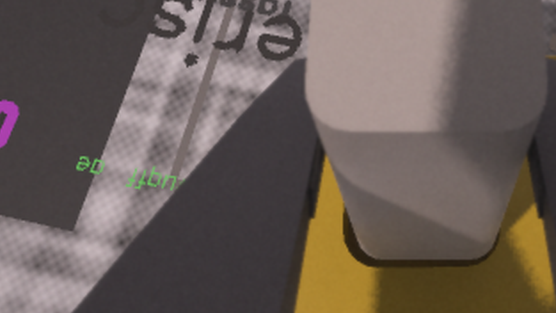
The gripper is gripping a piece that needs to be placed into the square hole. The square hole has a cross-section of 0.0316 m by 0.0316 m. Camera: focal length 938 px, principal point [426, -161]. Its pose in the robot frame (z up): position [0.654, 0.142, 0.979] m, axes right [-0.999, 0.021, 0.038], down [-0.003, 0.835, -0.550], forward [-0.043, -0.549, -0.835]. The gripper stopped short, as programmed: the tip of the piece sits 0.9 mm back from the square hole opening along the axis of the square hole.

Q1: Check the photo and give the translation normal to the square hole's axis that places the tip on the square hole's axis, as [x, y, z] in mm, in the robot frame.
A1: [1.0, -0.5, 0.0]

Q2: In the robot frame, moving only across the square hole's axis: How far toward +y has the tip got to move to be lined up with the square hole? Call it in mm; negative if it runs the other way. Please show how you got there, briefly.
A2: Move to the right ≈ -1.0 mm, along [-1.00, 0.02, 0.00]
Move toward the bottom of the picture ≈ -0.5 mm, along [0.02, 1.00, 0.00]
y: -1.0 × 0.02 + -0.5 × 1.0 = -0.5 mm
So: -0.5

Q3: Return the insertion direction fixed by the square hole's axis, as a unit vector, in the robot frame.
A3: [0.00, 0.00, -1.00]

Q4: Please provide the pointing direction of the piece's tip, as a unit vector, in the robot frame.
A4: [-0.04, -0.02, -1.00]

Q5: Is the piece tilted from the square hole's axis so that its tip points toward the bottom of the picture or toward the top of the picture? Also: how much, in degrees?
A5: Up, 1°

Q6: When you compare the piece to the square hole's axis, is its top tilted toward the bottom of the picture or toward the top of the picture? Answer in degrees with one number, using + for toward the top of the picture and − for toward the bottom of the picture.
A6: -1

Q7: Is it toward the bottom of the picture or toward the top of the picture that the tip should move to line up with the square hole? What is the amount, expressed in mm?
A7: Up, 0.5 mm

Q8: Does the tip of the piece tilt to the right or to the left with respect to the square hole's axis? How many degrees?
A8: Right, 2°

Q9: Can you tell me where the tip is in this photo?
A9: [426, 185]

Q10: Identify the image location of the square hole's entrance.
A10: [421, 183]

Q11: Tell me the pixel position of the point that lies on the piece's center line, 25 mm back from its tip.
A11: [426, 155]

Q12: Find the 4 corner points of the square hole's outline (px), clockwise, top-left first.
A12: [346, 108], [493, 106], [502, 266], [341, 268]

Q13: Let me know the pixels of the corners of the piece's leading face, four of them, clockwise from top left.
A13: [360, 116], [492, 116], [497, 259], [355, 259]

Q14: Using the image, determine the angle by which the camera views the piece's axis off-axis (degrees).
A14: 12°

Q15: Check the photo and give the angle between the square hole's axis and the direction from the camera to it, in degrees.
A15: 13°

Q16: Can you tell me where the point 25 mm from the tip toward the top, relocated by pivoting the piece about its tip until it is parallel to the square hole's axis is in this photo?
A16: [431, 152]
